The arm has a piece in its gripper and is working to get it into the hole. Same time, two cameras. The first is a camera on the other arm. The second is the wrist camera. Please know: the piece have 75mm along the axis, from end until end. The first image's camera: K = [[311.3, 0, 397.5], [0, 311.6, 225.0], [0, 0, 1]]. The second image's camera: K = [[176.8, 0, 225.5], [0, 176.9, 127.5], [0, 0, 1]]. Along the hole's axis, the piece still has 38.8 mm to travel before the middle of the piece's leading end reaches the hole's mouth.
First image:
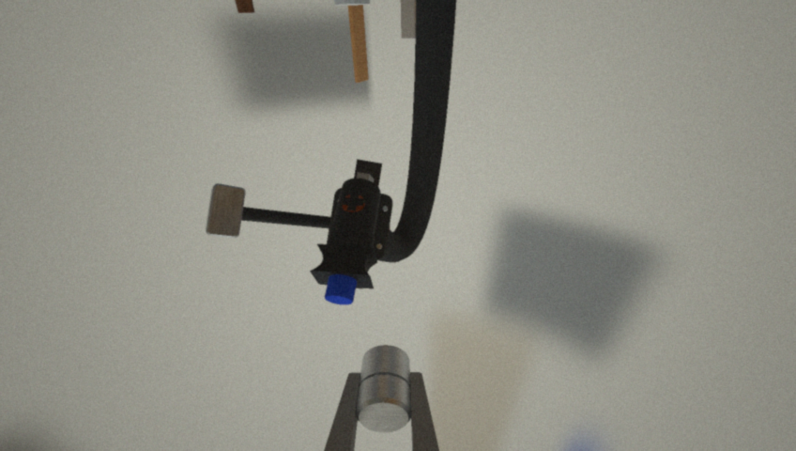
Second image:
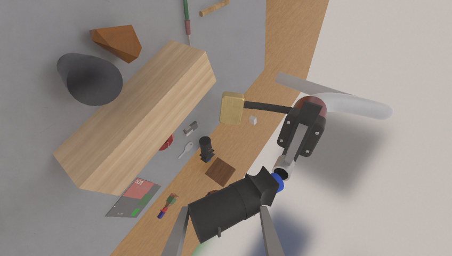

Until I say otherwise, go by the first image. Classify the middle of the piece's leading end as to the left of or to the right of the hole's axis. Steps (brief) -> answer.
Leading end at [338, 300], hole at [386, 361]
Gap along the axis ≈ 38.8 mm
Pushed straight in, it lands at [323, 361]
Its miss has a component of 62.3 px to the left
Scale that way ≈ 2.34 px/mm
Offset = 62.3 / 2.34 = 26.6 mm
Final answer: Left
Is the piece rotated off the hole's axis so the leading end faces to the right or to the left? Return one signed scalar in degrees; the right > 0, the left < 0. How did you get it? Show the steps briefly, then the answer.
Leading end at [338, 300]
50 mm back along its center line: [354, 222]
If it were straight, that would be at [351, 251]
The difference has a component of 1.0 px to the right
At about 1.54 px/mm, that's 1.0 / 1.54 = 0.6 mm
Its rear end leans asin(0.6 / 50) = 1° that way, so its leading end points to the left
Final answer: -1
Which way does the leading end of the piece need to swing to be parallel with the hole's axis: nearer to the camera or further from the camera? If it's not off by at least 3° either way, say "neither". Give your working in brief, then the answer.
Leading end at [338, 300]
50 mm back along its center line: [354, 222]
If it were straight, that would be at [351, 251]
The difference has a component of 34.2 px nearer to the camera
At about 1.32 px/mm, that's 34.2 / 1.32 = 25.9 mm
Its rear end leans asin(25.9 / 50) = 31° that way, so its leading end points further from the camera
Final answer: Nearer
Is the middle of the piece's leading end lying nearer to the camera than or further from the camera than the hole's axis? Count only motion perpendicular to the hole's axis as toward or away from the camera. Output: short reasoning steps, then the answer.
The first image: leading end at [338, 300], hole at [386, 361]
The second image: leading end at [277, 181], hole at [280, 173]
Let g be the gap along the axis, d the offset away from the first image's camera, and s the offset to the right in the first image
s ≈ -26.7 mm
In the first image it looks 29.4 mm out along the axis: 0.78 g - 0.62 d - 0.07 s = 29.4
In the second image it looks 0.0 mm across the axis (right is positive): 0.99 d + 0.17 s = 0.0
Solving: g = 38.9 mm, d = 4.6 mm
Final answer: Further
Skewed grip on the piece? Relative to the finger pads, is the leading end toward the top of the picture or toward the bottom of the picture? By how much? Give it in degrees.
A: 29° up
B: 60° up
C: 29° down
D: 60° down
D
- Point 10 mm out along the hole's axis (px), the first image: [386, 343]
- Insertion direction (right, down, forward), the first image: [0.00, 0.46, -0.89]
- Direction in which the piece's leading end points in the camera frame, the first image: [-0.10, 0.85, -0.52]
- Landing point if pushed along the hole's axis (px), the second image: [288, 156]
